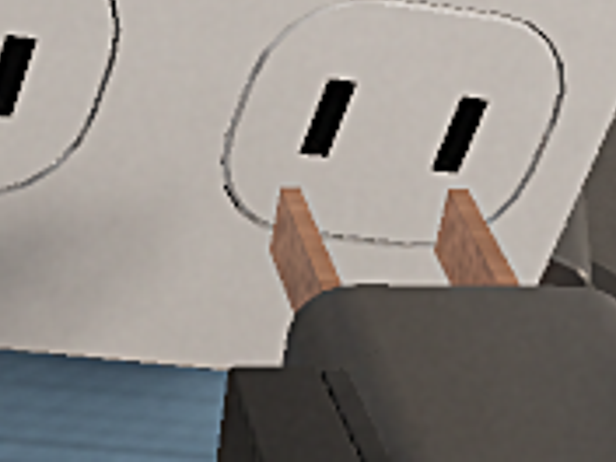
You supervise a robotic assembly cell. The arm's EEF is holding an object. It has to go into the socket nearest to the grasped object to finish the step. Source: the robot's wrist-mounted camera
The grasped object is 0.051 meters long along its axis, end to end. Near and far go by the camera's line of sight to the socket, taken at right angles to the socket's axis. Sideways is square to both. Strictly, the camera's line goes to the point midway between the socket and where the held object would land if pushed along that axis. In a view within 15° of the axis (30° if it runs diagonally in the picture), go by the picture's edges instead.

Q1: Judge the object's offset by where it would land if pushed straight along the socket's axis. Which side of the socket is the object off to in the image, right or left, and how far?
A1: Left, 6.3 mm
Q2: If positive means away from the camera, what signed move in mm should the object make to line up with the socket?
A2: +7.6 mm
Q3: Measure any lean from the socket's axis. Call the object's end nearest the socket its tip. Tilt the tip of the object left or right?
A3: Left
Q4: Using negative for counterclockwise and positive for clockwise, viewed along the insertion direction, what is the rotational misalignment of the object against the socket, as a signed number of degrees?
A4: -14°
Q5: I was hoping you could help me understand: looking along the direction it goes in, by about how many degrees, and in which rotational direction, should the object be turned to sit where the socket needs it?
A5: 14° clockwise
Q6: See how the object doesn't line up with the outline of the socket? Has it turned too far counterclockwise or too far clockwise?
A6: counterclockwise
